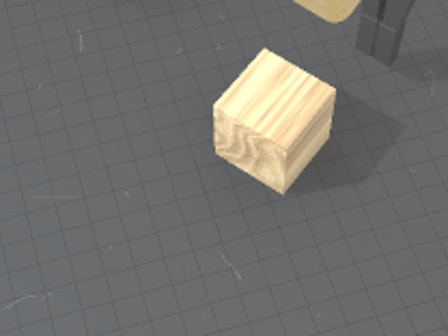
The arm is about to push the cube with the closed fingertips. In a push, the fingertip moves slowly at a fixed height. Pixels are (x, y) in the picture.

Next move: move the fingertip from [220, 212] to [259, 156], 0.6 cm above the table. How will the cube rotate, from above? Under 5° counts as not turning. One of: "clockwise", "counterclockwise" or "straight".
straight
